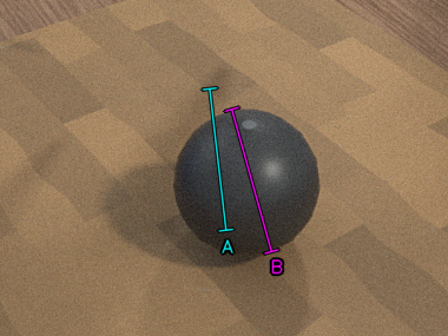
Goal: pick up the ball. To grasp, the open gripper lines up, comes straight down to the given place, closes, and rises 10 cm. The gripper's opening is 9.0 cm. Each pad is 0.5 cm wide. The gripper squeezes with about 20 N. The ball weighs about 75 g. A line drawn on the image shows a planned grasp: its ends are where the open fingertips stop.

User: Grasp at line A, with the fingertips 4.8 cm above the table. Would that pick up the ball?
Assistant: No.
